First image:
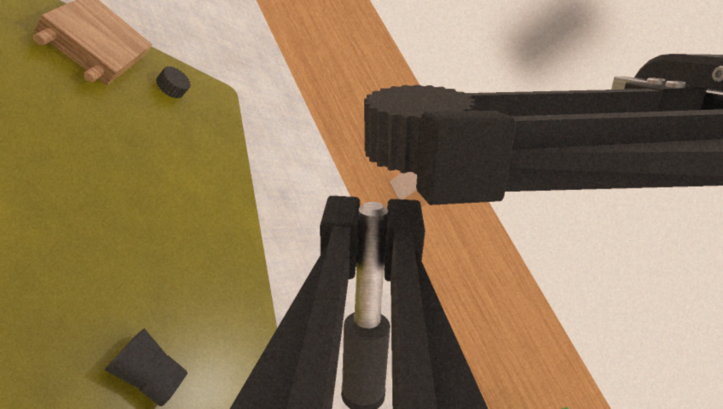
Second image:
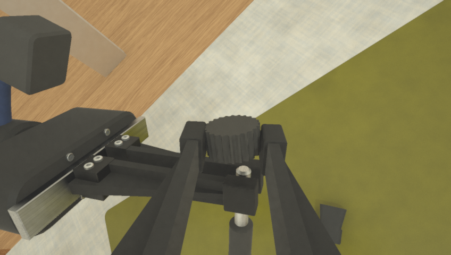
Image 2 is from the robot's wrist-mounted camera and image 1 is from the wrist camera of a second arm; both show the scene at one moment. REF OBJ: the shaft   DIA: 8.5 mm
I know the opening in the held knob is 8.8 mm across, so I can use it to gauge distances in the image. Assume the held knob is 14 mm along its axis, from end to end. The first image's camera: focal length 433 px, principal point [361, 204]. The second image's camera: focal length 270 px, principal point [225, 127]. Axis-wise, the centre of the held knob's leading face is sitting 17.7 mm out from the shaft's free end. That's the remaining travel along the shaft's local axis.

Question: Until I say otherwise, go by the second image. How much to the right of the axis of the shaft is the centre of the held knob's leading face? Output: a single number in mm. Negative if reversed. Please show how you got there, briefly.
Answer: Leading end at [234, 150], shaft at [243, 168]
Gap along the axis ≈ 17.7 mm
Pushed straight on, it lands at [233, 178]
Its miss has a component of 9.8 px to the left
Scale that way ≈ 1.83 px/mm
Offset = 9.8 / 1.83 = 5.4 mm
=> -5.4

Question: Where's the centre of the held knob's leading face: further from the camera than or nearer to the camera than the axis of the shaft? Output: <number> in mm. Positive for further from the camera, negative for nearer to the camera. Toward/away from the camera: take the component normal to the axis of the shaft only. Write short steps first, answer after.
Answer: The second image: leading end at [234, 150], shaft at [243, 168]
The first image: leading end at [416, 151], shaft at [373, 205]
Let g be the gap along the axis, d the offset away from the second image's camera, and s the offset to the right in the second image
s ≈ -5.4 mm
In the second image it looks 8.8 mm out along the axis: 0.82 g + 0.58 d + 0.01 s = 8.8
In the first image it looks 10.5 mm across the axis (right is positive): -0.98 d - 0.22 s = 10.5
Solving: g = 17.5 mm, d = -9.5 mm
=> -9.5

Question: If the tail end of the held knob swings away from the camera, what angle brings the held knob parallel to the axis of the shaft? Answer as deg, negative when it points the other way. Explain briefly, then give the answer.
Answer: If it were straight, the held knob would be seen about 58° from end-on
It's seen about 63° from end-on
Its tail end leans 63 - 58 = 5° further from the camera, so its leading end points nearer to the camera
=> -5
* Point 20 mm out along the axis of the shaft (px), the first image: [377, 137]
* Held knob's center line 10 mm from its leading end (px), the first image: [418, 115]
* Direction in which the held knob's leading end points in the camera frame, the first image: [0.02, 0.86, 0.51]
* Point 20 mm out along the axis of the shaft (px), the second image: [245, 137]
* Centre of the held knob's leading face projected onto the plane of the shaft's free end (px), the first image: [410, 212]

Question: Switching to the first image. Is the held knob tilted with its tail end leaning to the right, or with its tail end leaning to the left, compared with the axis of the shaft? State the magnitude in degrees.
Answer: Left, 2 deg

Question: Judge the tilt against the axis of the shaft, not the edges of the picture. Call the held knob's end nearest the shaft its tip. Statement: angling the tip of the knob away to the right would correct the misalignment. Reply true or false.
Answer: false

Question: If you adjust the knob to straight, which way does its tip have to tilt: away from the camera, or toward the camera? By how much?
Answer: Toward the camera, 8 degrees

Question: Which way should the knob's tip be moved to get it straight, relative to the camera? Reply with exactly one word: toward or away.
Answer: toward
